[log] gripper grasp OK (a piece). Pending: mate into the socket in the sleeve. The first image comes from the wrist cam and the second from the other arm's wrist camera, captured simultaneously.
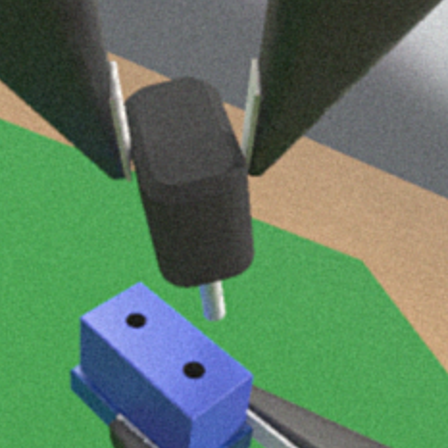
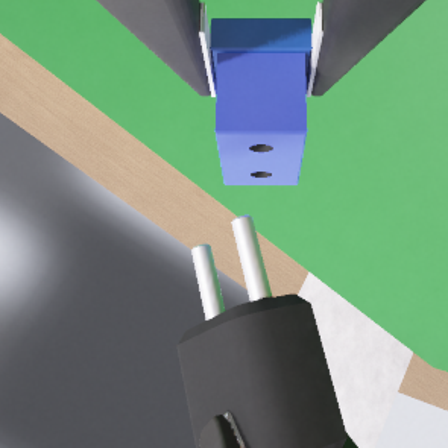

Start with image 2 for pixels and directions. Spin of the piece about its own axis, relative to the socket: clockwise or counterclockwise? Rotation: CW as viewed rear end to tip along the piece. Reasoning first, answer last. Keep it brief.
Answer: Across its tip, its midline runs from (211, 233) to (228, 231)
Matched to the socket, that would run from (210, 235) to (229, 230)
So it's rolled about 31° clockwise
=> Clockwise
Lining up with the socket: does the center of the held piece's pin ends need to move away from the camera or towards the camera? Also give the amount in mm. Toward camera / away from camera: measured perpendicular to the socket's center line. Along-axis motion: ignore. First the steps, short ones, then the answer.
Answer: Image 2: tip at (220, 232), socket at (261, 162)
Image 1: tip at (203, 278), socket at (164, 344)
Let g be the gap along the axis, d the offset away from image 2's camera, and s the offset to the right in image 2
s ≈ -8.7 mm
In image 2 it looks 14.8 mm out along the axis: 0.95 g + 0.31 d + 0.01 s = 14.8
In image 1 it looks 7.4 mm across the axis (right is positive): -0.7 d - 0.72 s = 7.4
Solving: g = 16.2 mm, d = -1.6 mm
=> Away, 1.6 mm
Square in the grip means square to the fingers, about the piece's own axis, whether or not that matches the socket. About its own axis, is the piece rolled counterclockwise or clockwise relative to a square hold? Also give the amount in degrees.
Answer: Counterclockwise, 12 degrees
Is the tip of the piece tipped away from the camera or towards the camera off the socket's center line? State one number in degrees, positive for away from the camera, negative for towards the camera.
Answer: 1
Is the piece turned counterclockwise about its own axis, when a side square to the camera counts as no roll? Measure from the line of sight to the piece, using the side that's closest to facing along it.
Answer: No
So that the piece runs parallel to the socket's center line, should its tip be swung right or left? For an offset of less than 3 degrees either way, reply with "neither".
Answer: Right
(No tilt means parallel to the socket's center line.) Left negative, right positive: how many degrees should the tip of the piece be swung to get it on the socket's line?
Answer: 14°
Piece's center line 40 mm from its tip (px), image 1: (183, 148)
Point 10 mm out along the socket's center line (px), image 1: (166, 312)
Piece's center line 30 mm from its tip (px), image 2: (254, 382)
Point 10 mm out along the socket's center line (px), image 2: (261, 206)
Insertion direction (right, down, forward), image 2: [0.00, -0.91, 0.41]
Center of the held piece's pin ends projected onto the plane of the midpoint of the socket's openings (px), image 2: (222, 159)
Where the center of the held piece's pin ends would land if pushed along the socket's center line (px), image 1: (197, 330)
